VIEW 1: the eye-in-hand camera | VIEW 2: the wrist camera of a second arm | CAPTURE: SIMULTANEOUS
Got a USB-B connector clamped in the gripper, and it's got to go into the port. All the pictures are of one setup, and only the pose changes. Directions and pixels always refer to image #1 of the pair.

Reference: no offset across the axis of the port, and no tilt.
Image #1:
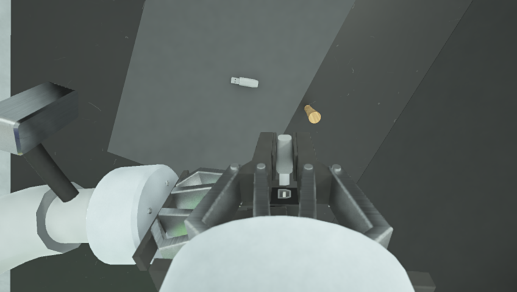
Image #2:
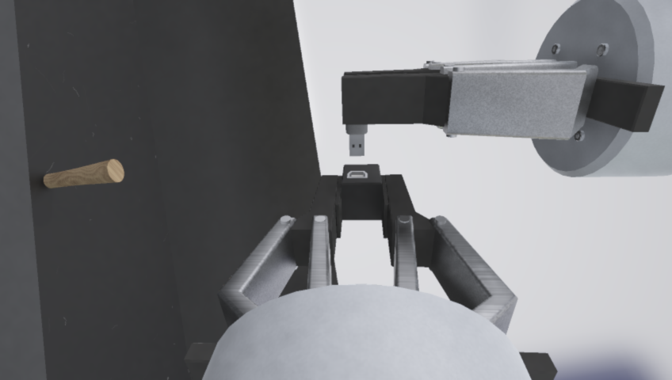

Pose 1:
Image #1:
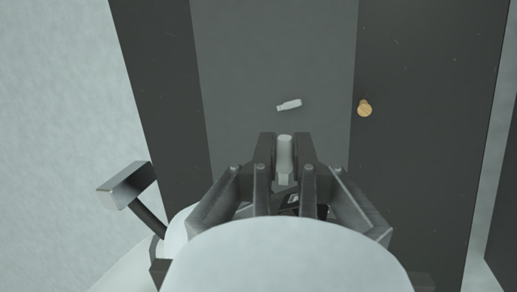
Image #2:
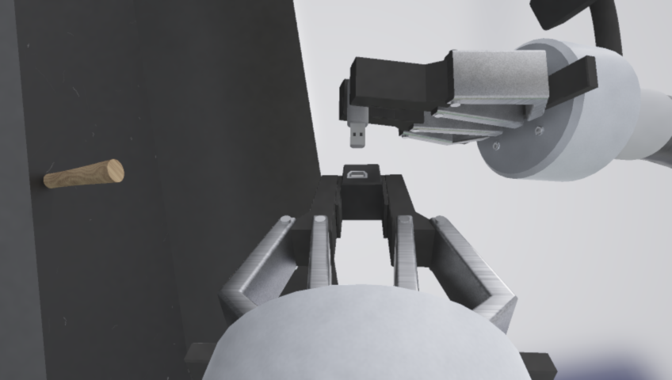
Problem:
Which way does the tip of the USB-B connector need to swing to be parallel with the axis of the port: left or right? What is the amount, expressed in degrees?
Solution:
Right, 25.2°
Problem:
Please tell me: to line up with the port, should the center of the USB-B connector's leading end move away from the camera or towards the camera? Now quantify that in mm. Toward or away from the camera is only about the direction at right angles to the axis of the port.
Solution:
Away, 0.2 mm
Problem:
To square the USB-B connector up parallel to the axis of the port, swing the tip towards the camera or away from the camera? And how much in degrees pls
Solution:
Towards, 20.3°
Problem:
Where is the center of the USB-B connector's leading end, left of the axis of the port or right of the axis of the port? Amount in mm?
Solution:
Left, 0.2 mm
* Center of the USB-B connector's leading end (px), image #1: (284, 182)
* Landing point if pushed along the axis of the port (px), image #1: (294, 197)
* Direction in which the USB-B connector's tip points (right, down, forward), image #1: [0.05, 0.87, 0.50]

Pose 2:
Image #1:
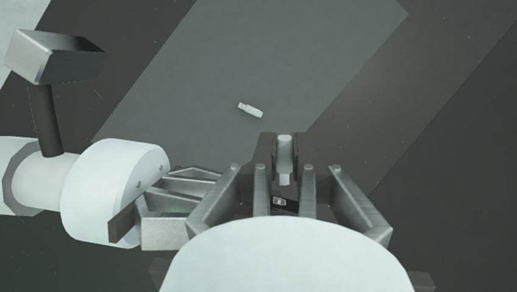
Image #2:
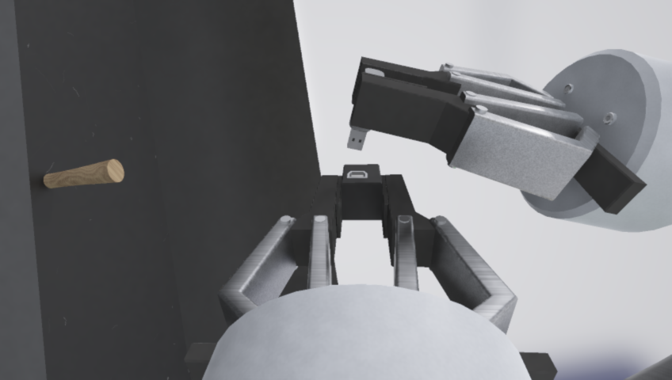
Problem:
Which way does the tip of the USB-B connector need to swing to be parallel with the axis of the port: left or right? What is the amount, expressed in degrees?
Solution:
Left, 11.6°
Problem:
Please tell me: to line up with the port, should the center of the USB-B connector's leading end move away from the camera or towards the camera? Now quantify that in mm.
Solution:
Towards, 1.4 mm
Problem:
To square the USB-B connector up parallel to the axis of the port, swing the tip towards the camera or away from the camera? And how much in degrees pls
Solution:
Towards, 16.4°
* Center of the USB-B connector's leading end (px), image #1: (284, 182)
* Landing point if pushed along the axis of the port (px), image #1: (279, 200)
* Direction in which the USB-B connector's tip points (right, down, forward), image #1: [0.05, 0.87, 0.50]

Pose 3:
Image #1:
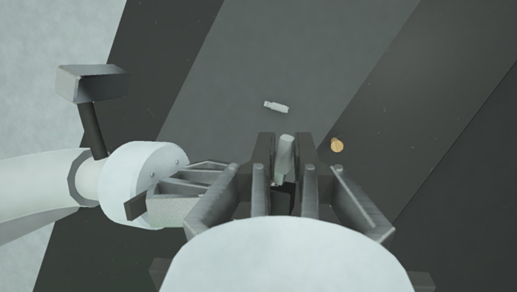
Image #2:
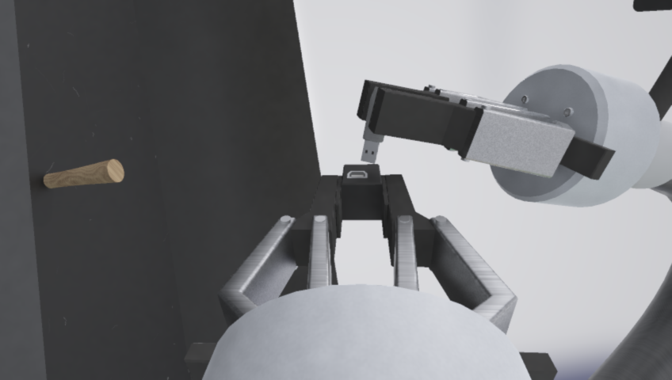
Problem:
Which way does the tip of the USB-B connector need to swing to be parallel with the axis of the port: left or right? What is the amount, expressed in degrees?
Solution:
Right, 5.4°
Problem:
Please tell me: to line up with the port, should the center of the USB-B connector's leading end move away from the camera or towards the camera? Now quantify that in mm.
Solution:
Away, 7.6 mm
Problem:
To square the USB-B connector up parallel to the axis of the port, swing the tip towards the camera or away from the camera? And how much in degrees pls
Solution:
Towards, 13.8°
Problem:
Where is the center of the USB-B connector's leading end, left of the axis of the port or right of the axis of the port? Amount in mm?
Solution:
Right, 4.5 mm
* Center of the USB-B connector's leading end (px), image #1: (278, 181)
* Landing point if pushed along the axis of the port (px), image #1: (278, 187)
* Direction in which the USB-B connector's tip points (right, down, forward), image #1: [-0.11, 0.85, 0.51]

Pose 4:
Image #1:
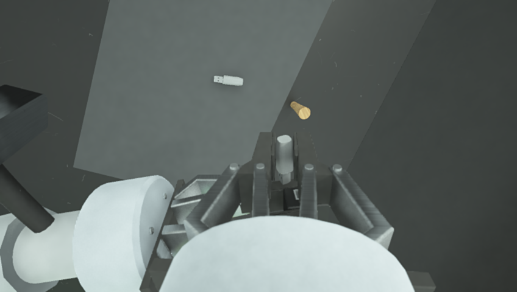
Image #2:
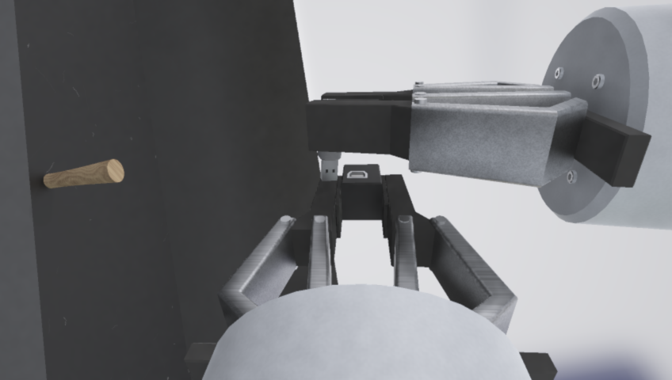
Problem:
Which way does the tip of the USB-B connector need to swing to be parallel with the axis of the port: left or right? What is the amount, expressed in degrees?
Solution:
Left, 0.5°
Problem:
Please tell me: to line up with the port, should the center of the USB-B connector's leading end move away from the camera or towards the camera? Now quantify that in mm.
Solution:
Towards, 12.8 mm
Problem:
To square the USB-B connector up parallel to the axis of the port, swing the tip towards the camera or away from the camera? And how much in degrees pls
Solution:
Towards, 5.6°
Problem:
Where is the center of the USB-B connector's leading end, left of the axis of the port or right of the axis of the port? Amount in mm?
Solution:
Left, 13.0 mm
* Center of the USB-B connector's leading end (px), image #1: (284, 180)
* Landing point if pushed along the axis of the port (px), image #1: (284, 182)
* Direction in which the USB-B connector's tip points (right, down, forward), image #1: [0.07, 0.81, 0.58]

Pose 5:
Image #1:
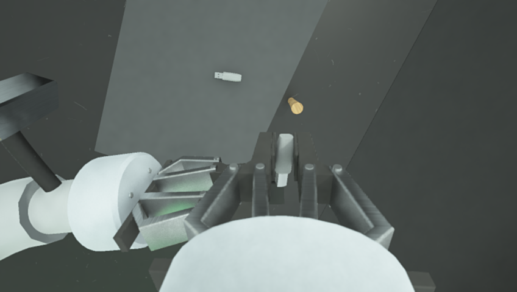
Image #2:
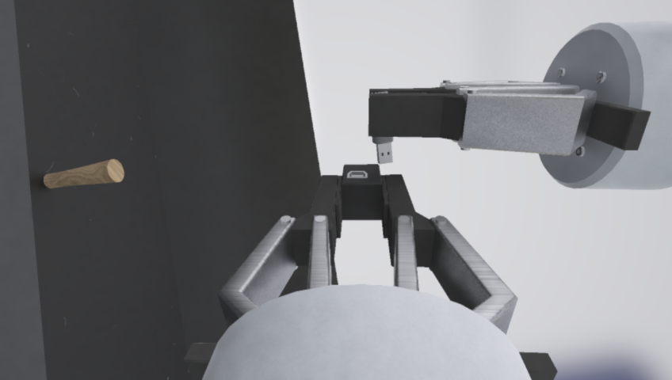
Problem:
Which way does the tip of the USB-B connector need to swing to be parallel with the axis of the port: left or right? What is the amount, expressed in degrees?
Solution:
Right, 7.8°
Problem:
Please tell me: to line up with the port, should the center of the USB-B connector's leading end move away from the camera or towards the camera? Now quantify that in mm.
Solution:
Away, 16.6 mm
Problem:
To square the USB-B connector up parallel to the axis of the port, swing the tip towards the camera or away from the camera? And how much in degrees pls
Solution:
Away, 5.0°
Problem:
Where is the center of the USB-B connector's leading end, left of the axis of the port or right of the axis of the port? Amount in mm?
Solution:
Right, 14.2 mm
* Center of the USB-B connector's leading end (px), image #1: (280, 183)
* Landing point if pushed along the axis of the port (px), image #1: (280, 185)
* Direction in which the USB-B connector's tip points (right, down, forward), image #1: [-0.07, 0.91, 0.40]
